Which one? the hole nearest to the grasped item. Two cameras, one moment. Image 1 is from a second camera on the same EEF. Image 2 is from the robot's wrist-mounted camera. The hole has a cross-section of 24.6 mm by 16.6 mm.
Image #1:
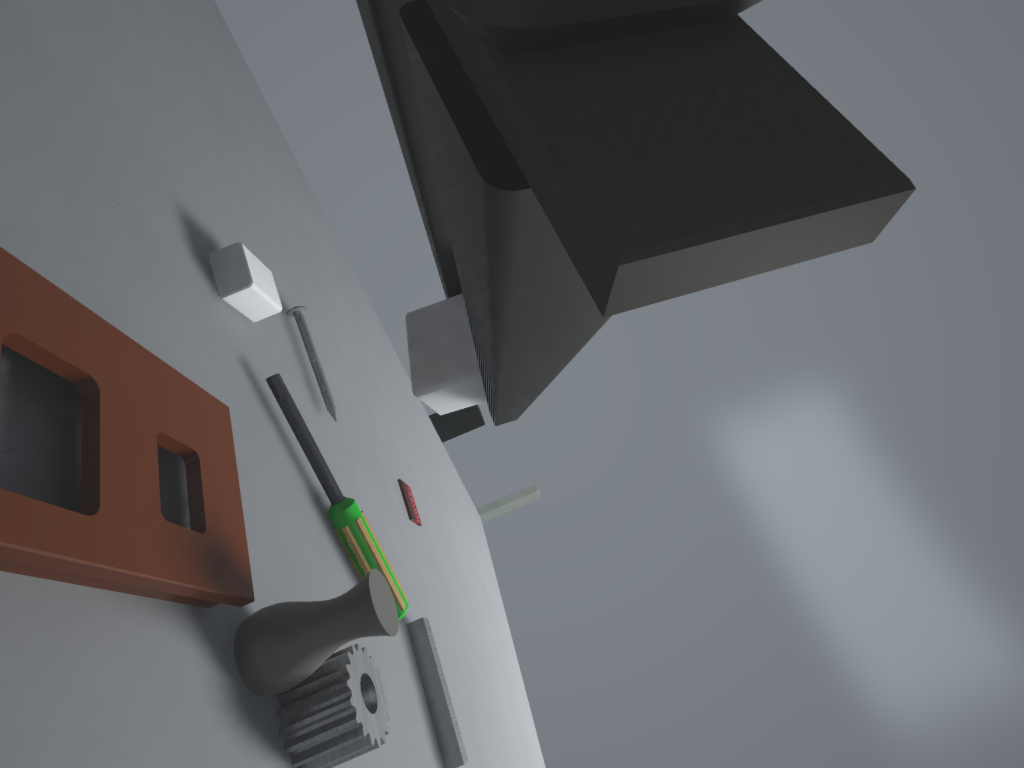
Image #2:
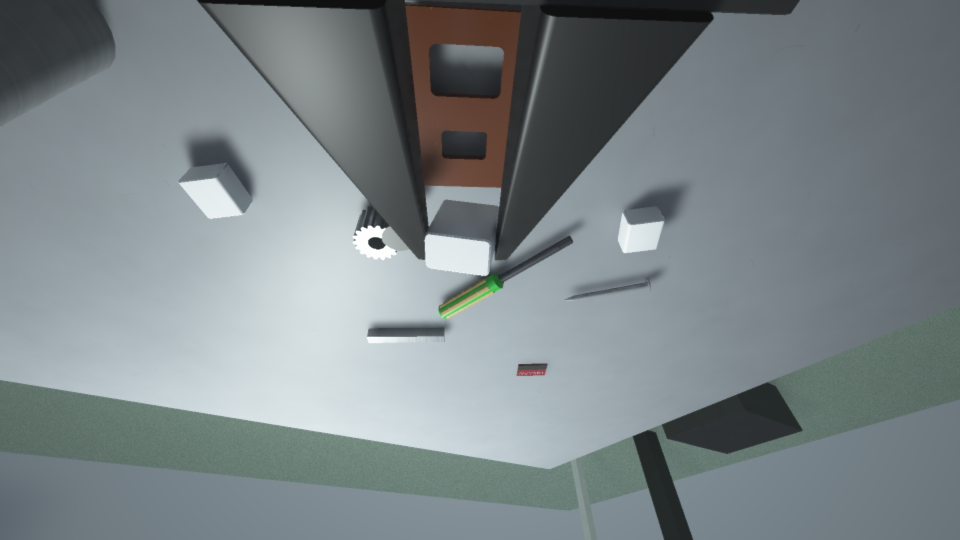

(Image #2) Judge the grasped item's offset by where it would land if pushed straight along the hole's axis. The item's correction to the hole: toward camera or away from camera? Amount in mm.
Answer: Away from camera, 4 mm.
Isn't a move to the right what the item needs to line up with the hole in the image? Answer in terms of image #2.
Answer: No
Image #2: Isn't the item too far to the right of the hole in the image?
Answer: Yes
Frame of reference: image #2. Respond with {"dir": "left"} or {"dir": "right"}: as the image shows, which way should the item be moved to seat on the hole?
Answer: {"dir": "left"}
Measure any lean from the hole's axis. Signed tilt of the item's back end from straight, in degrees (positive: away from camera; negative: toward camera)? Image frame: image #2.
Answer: -11°
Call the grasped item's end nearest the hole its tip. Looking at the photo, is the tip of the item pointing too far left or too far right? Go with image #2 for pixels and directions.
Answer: It's pointing too far right.
